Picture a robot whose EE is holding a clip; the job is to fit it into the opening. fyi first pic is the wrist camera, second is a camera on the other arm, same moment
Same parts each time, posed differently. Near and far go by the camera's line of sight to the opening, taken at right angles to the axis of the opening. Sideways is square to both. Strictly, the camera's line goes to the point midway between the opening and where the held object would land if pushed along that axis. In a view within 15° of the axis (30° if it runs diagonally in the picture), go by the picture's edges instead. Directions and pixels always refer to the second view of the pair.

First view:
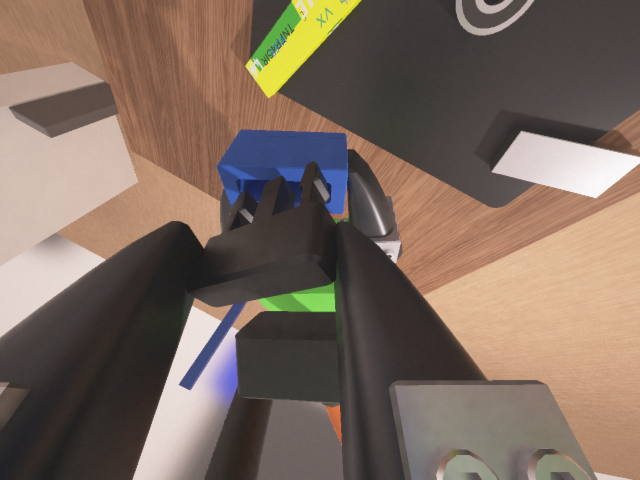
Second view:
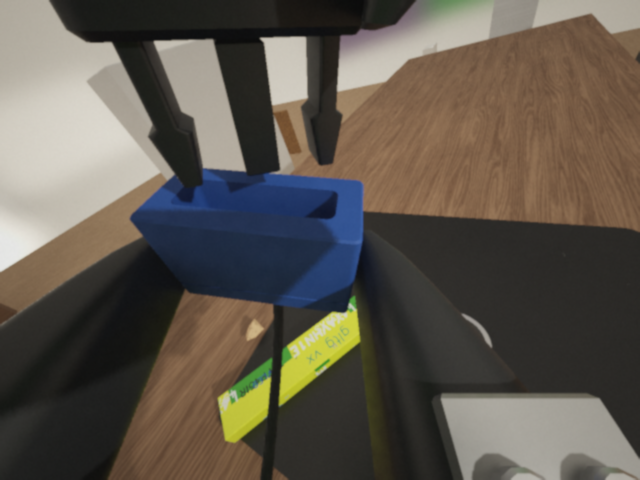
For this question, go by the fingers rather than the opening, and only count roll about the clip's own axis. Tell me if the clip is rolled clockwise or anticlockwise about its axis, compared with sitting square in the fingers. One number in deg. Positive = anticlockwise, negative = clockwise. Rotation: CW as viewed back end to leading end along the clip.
27
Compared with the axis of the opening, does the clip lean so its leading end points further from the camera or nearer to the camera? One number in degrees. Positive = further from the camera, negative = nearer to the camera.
0
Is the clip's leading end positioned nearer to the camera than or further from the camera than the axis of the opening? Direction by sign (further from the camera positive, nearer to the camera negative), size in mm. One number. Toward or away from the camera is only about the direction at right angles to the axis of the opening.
4.2
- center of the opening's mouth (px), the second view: (256, 197)
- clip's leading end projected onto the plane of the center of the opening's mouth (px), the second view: (264, 183)

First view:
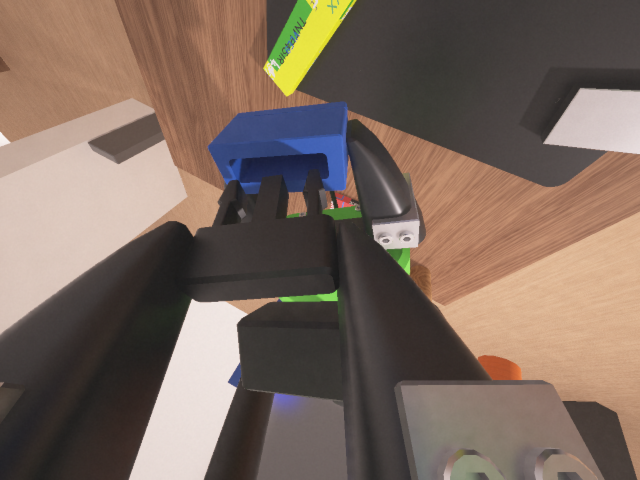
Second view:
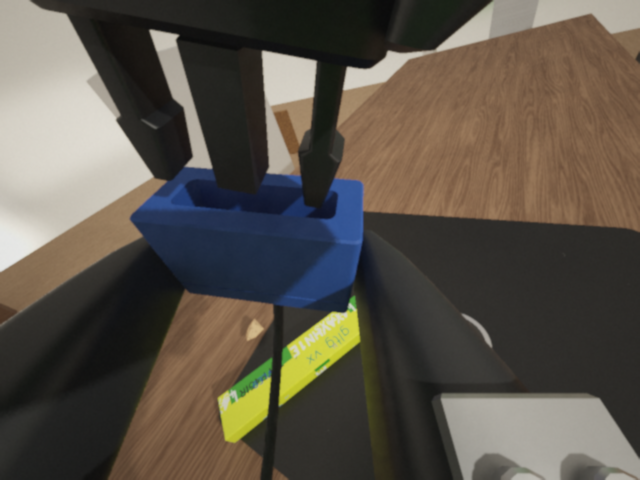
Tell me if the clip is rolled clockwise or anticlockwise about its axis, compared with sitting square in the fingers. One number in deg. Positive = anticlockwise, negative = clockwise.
9
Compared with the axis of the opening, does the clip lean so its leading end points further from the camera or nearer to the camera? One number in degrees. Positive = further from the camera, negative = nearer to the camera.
6
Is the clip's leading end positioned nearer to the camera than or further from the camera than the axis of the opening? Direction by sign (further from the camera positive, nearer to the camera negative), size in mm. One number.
-2.0
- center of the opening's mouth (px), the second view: (256, 197)
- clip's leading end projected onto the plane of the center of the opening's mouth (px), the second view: (252, 204)

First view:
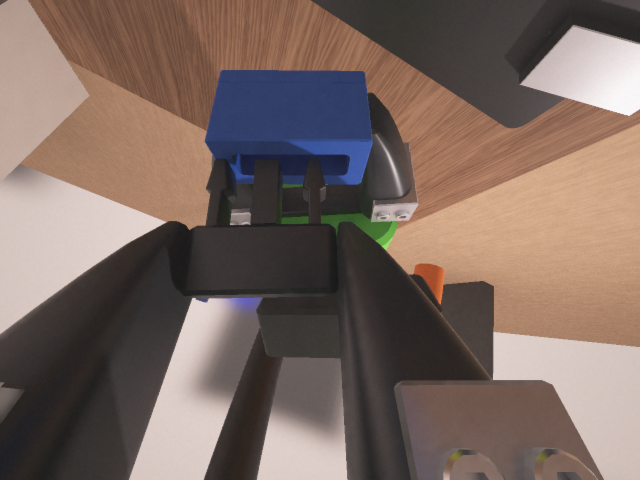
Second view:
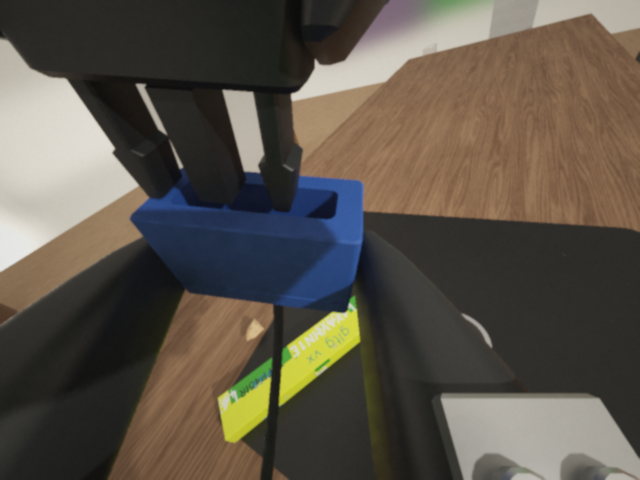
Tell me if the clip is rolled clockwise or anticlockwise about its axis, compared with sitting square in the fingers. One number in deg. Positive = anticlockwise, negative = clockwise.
0
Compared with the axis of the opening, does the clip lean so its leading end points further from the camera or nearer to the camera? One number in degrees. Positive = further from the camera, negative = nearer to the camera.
3
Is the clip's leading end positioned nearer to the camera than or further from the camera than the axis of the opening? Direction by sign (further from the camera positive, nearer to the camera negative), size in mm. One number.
3.2
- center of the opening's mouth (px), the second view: (256, 197)
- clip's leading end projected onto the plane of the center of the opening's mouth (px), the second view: (225, 194)

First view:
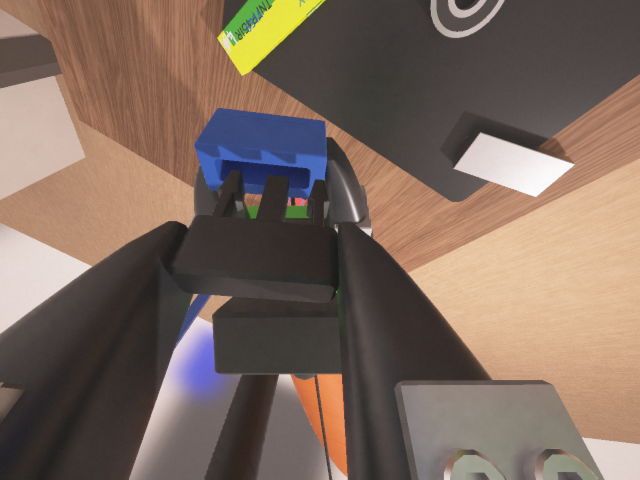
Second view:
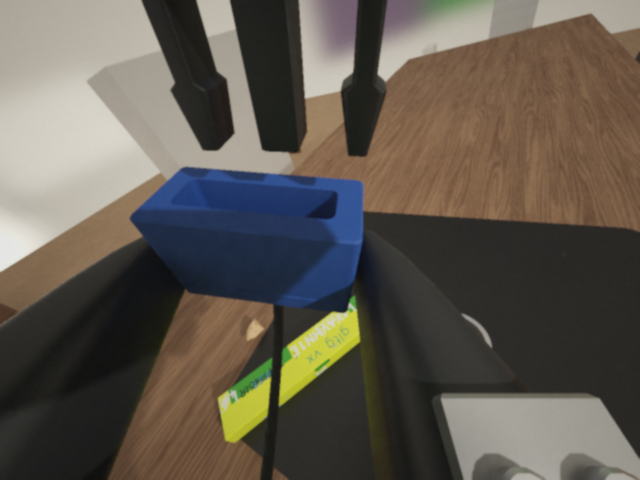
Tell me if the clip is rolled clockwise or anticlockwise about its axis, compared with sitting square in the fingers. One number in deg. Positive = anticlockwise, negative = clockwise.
-6
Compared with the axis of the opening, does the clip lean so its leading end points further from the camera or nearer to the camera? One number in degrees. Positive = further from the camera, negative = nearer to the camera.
-1
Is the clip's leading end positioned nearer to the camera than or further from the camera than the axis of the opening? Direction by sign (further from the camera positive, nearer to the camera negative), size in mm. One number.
1.2
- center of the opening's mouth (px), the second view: (256, 197)
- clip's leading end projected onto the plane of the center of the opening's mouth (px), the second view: (291, 189)

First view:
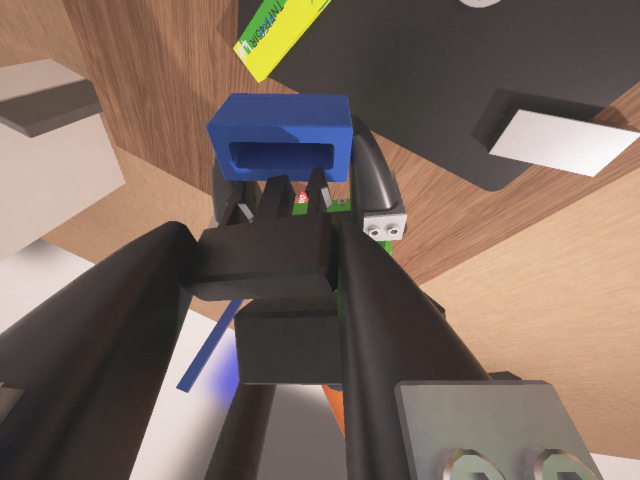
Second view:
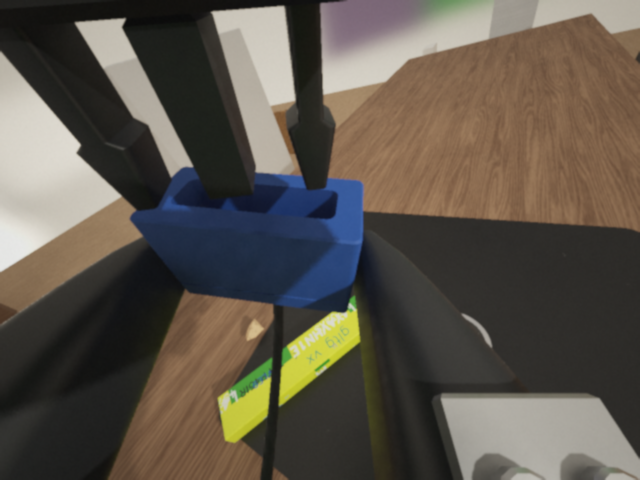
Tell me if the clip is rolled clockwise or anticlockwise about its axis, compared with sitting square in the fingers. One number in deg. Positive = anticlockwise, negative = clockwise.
15
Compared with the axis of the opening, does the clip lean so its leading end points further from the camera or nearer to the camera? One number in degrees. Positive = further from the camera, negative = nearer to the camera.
0
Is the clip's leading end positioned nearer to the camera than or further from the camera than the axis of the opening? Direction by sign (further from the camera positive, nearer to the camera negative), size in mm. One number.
-5.1
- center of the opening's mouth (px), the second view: (256, 197)
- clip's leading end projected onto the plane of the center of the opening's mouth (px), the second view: (245, 216)
